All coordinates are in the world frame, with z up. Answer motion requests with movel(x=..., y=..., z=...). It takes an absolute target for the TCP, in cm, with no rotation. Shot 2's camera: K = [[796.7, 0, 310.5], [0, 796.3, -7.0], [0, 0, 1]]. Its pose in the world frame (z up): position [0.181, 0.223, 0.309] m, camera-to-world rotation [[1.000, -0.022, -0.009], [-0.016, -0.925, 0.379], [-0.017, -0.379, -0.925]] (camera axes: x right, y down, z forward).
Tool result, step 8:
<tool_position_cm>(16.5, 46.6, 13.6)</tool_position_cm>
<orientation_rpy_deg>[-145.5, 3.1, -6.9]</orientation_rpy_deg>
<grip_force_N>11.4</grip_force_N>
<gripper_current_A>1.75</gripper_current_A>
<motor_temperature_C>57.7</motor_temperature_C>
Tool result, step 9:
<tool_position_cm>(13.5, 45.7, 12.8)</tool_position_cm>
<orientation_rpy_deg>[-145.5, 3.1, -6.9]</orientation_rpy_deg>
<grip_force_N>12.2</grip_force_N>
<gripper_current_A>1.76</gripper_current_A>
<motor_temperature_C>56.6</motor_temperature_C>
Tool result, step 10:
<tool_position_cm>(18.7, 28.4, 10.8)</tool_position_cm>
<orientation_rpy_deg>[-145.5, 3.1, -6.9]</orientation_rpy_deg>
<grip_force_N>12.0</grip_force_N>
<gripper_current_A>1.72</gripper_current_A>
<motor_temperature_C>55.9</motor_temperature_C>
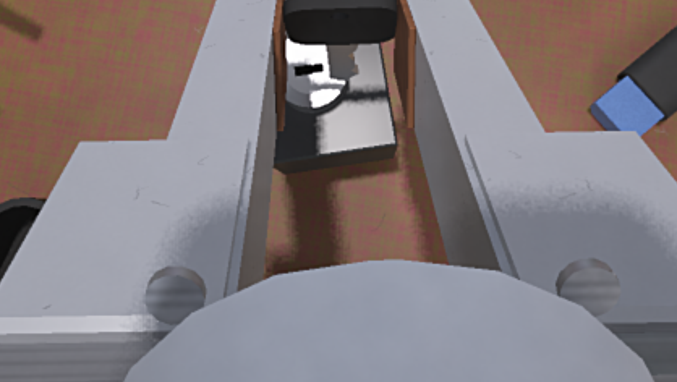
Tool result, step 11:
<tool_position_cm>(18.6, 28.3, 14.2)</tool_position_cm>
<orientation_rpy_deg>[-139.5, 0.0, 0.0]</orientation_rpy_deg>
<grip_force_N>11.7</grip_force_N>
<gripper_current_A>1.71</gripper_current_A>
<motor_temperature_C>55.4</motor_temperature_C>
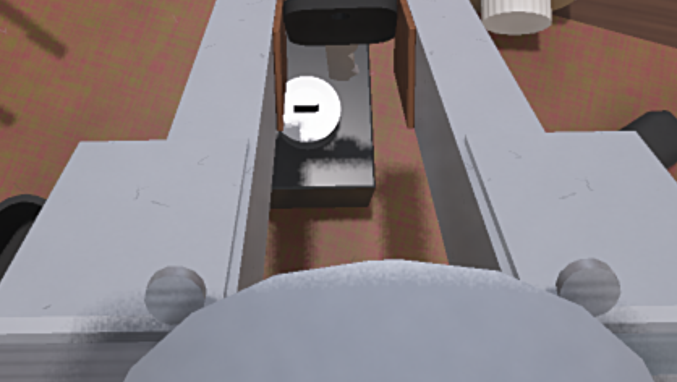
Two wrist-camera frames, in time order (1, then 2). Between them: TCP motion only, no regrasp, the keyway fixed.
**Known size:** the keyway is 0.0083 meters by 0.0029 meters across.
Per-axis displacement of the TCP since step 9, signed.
(5.1, -17.4, 1.4)

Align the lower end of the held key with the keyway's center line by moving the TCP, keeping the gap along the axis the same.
movel(x=17.5, y=28.6, z=14.2)
